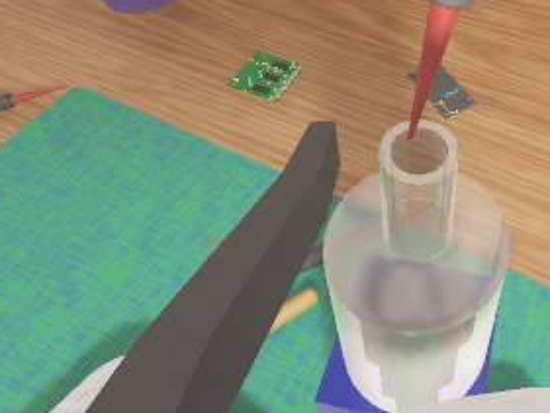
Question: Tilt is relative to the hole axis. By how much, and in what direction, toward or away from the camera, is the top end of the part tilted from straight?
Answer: 14.7° away from the camera
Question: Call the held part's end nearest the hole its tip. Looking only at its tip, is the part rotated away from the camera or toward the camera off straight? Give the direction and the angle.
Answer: Toward the camera, 14.7°
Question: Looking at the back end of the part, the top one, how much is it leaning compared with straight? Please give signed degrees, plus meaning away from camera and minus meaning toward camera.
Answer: +14.7°
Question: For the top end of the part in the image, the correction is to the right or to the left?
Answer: left
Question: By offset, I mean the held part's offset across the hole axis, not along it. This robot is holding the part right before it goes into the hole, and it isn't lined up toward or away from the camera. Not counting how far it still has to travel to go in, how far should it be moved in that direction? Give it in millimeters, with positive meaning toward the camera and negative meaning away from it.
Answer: -3.5 mm
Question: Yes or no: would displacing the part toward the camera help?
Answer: No
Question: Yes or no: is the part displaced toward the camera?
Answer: Yes
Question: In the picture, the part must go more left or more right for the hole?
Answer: More right
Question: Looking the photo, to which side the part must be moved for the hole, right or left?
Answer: Right
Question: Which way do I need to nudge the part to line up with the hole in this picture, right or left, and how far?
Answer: Right, 2.3 mm
